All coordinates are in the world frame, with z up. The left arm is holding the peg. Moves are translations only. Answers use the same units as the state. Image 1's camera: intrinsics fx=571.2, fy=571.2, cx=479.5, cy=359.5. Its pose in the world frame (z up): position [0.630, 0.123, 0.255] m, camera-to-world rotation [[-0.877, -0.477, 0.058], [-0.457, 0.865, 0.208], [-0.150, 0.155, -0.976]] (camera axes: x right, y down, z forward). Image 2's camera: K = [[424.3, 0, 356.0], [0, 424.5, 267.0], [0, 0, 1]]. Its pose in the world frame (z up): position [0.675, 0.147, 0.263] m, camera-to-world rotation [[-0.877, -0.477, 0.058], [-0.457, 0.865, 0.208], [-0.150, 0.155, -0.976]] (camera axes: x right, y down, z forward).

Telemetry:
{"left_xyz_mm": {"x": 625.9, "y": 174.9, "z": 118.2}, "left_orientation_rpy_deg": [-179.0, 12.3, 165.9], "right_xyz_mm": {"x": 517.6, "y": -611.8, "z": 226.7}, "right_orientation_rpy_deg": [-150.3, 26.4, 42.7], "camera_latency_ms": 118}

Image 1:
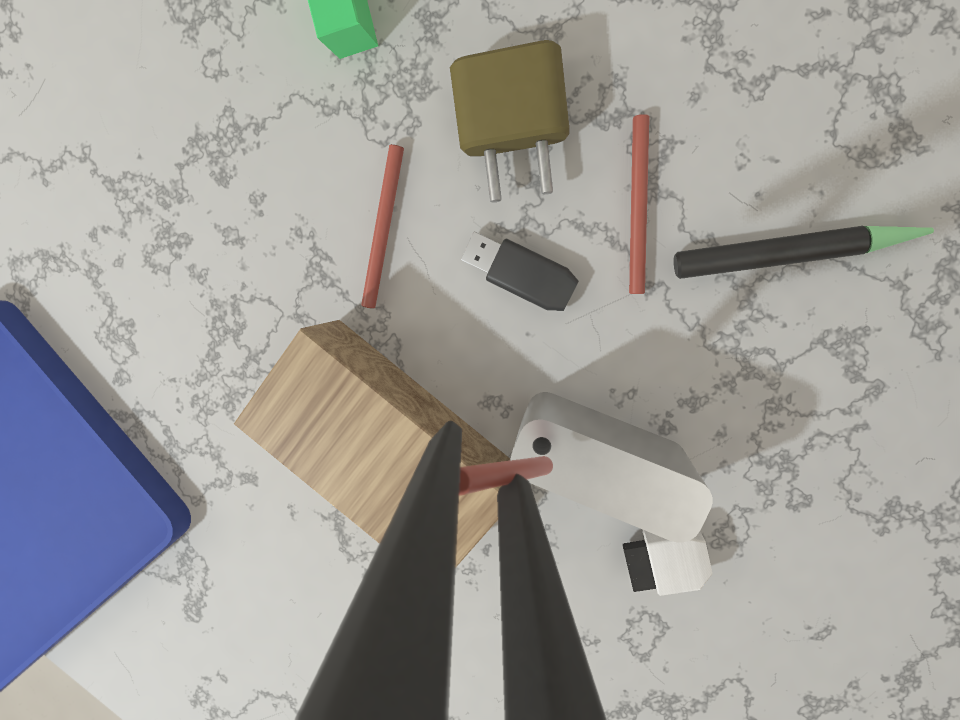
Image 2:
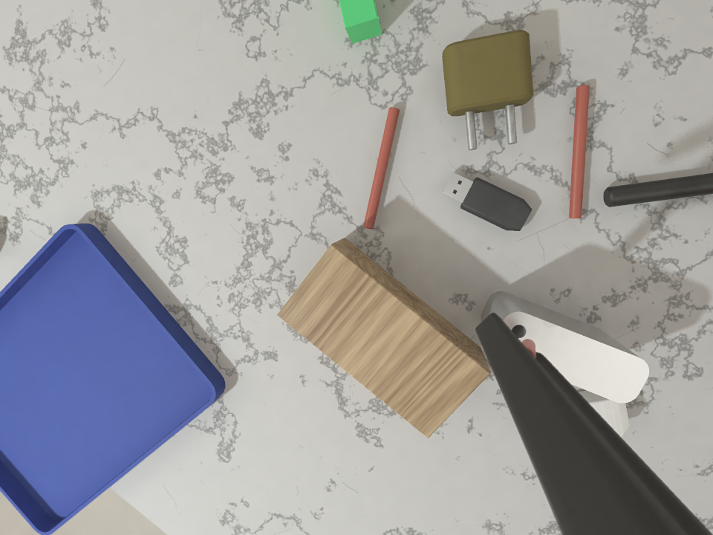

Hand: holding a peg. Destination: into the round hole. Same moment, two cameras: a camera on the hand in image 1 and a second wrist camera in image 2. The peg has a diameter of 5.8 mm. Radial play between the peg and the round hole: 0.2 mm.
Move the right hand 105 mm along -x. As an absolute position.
{"x": 412.6, "y": -611.8, "z": 226.7}
